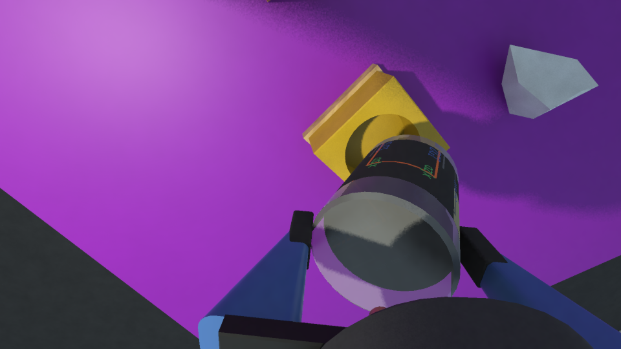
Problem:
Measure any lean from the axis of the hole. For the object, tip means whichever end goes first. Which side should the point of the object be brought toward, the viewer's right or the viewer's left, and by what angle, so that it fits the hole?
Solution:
The viewer's left, 32°
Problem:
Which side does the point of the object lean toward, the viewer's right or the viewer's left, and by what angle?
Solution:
The viewer's right, 32°
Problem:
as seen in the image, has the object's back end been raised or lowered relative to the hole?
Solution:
it's been raised.
